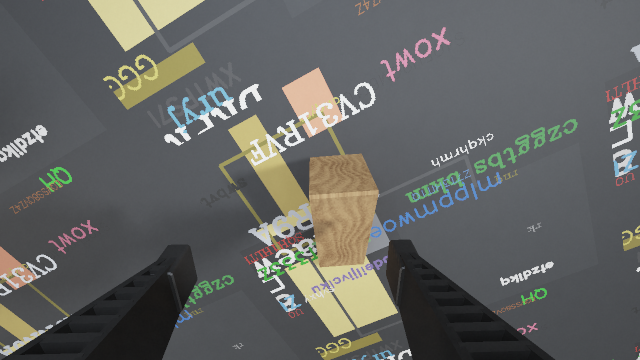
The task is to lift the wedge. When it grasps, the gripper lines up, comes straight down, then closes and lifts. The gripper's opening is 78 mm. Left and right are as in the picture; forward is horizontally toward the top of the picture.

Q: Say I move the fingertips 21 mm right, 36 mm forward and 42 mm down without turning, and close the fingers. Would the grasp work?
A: No

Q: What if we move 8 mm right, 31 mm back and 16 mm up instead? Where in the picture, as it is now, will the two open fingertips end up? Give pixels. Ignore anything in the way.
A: [213, 352] and [408, 347]

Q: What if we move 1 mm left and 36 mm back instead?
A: [205, 326] and [376, 321]
